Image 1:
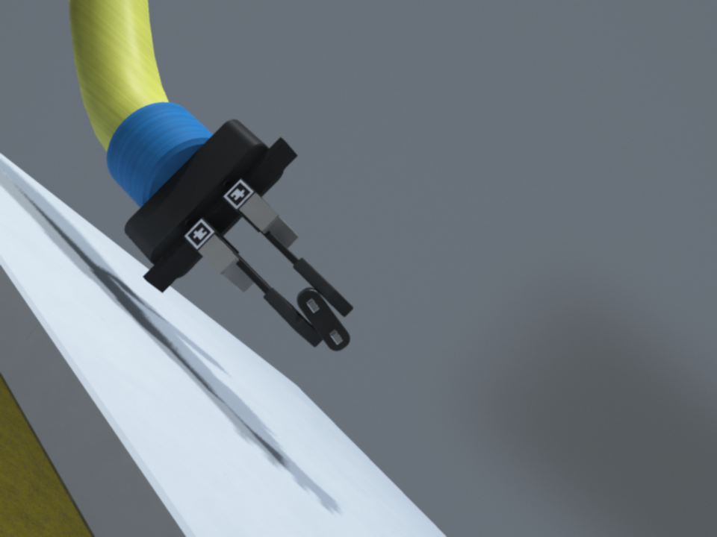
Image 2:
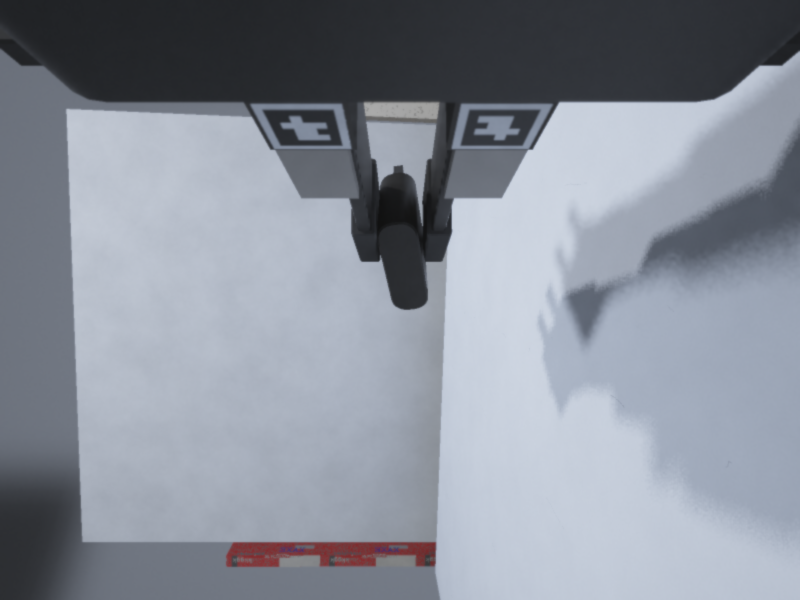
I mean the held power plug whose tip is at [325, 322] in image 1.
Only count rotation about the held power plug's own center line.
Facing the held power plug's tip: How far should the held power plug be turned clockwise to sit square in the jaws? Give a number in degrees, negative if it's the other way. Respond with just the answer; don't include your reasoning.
-9
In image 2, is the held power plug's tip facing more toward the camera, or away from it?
Away
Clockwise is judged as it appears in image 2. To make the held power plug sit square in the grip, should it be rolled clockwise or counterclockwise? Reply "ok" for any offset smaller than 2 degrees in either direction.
Clockwise
